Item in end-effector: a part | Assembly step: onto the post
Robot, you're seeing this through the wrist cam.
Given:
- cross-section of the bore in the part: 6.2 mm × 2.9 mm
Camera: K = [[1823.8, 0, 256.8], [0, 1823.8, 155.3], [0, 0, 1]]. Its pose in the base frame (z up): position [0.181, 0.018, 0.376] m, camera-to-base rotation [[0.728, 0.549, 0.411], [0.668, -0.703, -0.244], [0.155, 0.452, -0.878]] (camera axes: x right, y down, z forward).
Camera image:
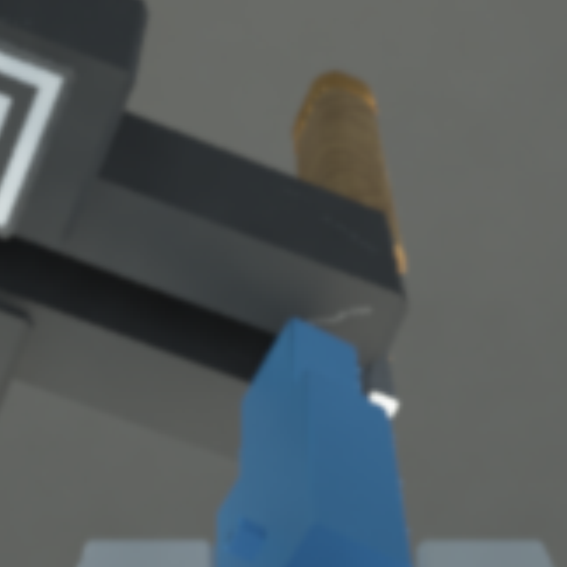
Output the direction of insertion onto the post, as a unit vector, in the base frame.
[0.21, 0.00, -0.98]

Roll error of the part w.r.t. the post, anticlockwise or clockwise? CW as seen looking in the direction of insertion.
clockwise

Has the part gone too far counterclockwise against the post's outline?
No

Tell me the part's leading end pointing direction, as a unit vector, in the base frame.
[0.21, 0.00, -0.98]

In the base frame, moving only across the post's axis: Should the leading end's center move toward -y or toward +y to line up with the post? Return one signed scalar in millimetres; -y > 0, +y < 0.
-1

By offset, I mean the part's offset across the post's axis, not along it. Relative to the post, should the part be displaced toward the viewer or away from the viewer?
Away from the viewer

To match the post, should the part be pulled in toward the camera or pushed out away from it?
Pushed out

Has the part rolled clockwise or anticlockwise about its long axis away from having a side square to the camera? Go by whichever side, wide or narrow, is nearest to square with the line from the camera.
clockwise

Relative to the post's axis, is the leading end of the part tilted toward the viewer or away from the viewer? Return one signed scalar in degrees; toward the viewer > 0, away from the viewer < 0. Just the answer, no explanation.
0

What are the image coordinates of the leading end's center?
(298, 375)

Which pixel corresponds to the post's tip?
(372, 424)

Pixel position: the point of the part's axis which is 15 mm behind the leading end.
(301, 455)

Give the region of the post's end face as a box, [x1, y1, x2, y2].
[347, 393, 397, 454]

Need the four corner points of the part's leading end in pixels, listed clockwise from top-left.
(291, 314), (357, 347), (304, 435), (239, 404)

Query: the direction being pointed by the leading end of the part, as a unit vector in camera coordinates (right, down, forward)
[0.00, -0.33, 0.94]

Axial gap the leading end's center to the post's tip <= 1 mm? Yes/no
yes

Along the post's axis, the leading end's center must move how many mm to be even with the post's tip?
0 mm

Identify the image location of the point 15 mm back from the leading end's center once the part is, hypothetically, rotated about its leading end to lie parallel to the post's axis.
(301, 455)

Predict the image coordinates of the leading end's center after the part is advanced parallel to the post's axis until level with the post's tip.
(298, 374)
